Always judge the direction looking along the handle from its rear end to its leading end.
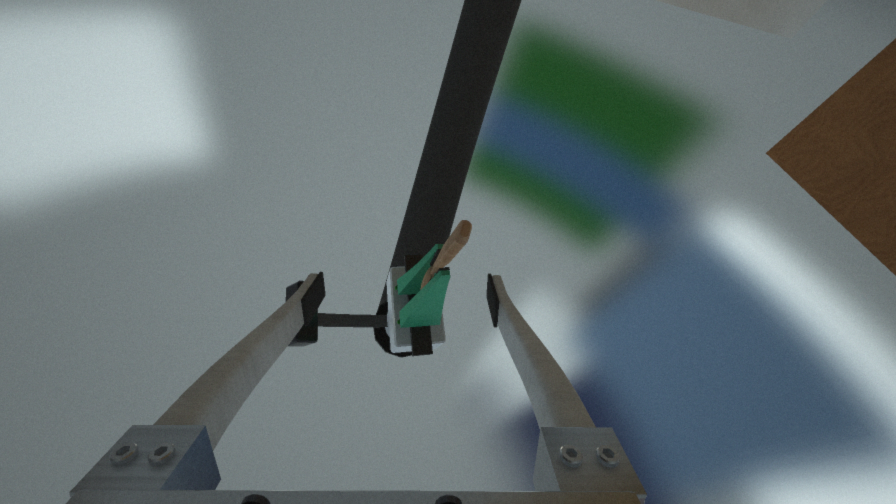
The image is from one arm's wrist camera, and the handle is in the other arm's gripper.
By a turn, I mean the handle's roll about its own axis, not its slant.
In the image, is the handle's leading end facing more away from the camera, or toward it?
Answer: toward
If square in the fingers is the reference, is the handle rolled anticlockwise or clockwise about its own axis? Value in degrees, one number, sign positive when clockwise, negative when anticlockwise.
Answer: -23.8
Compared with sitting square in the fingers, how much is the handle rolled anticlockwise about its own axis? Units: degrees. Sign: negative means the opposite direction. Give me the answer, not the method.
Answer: 23.8
